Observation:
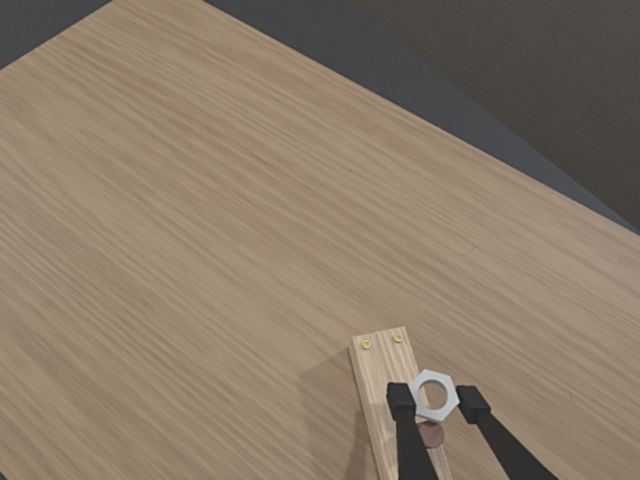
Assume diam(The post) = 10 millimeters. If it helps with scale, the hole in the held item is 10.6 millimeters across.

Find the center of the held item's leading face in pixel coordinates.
(432, 398)

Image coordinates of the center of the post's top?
(431, 433)

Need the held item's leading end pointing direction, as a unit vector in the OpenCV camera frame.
[0.19, 0.47, 0.86]

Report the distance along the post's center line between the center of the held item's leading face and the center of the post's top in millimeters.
5.3 mm

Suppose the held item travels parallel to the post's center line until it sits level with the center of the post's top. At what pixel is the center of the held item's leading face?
(428, 399)

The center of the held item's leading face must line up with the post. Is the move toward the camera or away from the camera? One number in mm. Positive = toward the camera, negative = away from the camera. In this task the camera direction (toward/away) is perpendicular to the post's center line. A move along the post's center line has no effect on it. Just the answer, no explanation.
3.6

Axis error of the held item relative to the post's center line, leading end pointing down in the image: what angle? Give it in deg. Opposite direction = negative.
5.2

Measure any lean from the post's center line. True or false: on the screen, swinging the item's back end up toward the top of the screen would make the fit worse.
True

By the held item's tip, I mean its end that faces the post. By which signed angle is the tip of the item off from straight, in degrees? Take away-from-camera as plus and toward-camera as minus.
+12.7°

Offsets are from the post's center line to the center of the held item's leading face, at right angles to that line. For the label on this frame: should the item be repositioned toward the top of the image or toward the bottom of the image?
Bottom

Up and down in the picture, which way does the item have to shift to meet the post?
Down

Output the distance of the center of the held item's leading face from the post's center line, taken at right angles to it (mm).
12.1 mm

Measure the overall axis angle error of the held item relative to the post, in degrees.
13.7 degrees
